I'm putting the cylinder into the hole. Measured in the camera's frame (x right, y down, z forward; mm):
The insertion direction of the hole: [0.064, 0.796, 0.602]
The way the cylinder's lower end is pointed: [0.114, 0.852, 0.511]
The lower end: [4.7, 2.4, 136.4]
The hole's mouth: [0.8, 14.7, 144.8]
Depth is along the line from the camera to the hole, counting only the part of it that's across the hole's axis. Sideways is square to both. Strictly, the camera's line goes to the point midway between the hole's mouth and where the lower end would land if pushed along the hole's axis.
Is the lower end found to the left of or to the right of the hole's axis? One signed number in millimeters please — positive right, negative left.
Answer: 5
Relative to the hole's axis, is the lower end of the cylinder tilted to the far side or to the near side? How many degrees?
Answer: near side, 6°
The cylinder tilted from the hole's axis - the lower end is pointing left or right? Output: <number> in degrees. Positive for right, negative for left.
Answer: 3
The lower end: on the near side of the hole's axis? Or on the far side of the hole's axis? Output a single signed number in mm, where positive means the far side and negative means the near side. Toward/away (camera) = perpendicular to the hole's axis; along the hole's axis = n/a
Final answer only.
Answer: 1
